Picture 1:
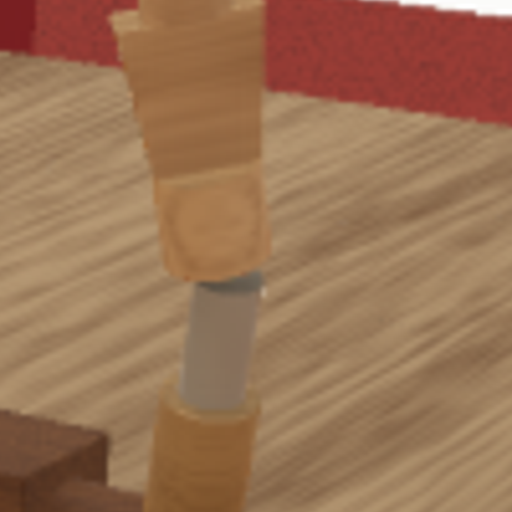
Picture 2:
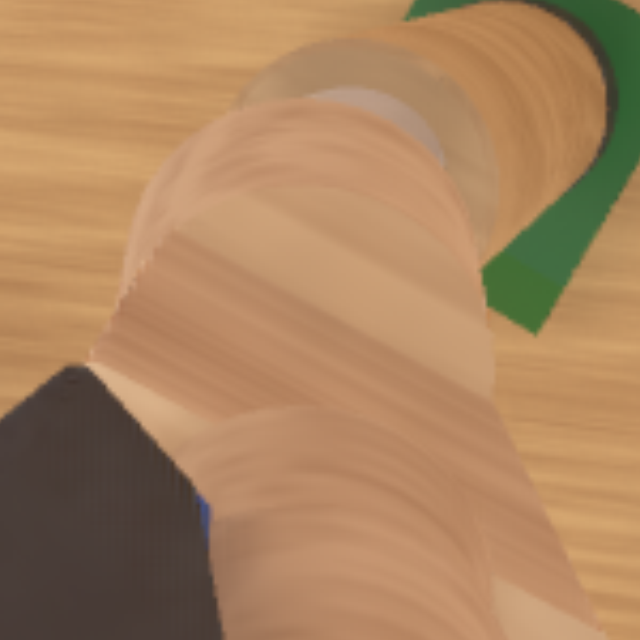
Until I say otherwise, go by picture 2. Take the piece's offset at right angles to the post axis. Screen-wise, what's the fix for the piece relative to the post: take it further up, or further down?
Take it further up on the screen.
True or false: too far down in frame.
True
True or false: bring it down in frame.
False
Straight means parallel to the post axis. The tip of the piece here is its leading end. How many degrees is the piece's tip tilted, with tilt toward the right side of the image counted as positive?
-9°
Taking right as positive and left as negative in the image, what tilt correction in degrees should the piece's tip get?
9°
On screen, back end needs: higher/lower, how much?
Higher, 11°
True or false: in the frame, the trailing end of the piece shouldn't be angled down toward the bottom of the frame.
True
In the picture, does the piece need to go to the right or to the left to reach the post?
It needs to go to the left.
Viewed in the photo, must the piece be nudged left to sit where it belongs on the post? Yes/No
Yes
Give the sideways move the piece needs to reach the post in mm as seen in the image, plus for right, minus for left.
-1.3 mm
